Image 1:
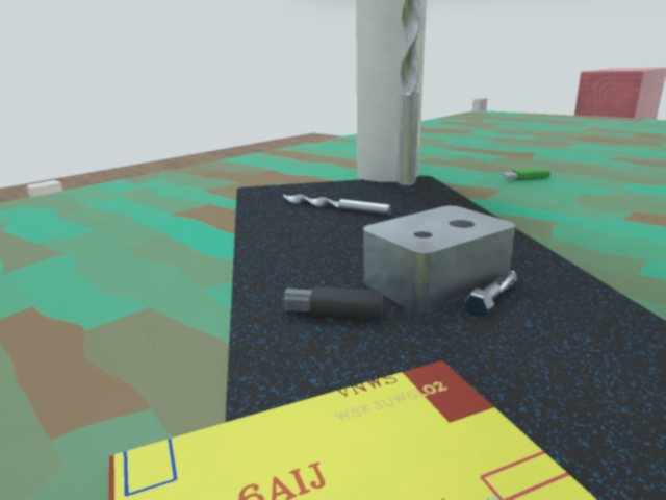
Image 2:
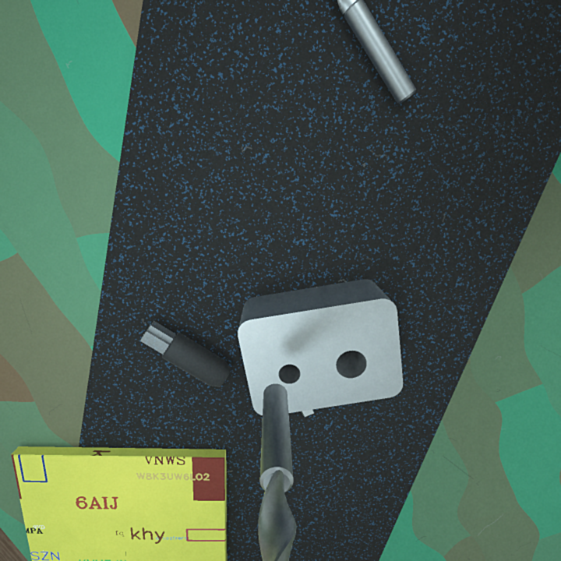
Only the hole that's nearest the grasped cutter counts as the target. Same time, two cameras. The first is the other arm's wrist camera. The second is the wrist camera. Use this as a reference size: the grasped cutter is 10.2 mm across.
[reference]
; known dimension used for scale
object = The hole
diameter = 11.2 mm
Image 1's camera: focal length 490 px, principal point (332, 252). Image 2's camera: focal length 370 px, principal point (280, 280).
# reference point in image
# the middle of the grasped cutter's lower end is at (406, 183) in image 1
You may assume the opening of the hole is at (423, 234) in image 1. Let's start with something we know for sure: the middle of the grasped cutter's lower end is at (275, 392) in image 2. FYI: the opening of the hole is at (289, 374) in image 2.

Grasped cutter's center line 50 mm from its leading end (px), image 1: (409, 88)
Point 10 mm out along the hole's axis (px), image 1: (423, 217)
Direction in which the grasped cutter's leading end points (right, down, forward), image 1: [0.02, 0.93, 0.37]
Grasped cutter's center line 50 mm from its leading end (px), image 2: (276, 487)
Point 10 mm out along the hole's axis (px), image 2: (290, 384)
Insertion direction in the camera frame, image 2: [-0.02, -0.27, 0.96]
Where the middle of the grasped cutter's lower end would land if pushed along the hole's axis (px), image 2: (275, 360)
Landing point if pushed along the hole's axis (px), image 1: (404, 232)

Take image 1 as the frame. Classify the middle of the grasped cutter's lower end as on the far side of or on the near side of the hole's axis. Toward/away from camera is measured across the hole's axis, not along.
Far side

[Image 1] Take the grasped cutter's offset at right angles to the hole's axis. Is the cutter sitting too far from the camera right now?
Yes

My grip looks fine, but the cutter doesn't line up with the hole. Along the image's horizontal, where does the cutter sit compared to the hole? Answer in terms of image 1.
To the left of it.

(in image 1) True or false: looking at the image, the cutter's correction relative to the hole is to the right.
True
